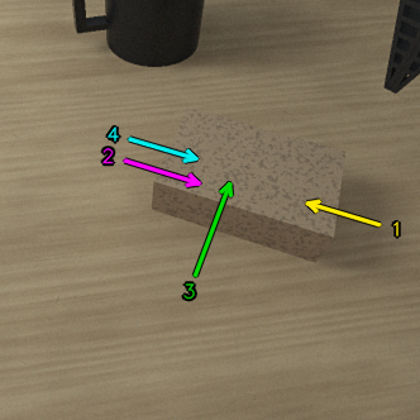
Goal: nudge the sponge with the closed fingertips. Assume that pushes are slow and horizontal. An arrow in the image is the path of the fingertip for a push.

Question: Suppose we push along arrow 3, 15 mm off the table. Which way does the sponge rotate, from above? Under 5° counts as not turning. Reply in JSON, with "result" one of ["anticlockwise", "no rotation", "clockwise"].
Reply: {"result": "clockwise"}
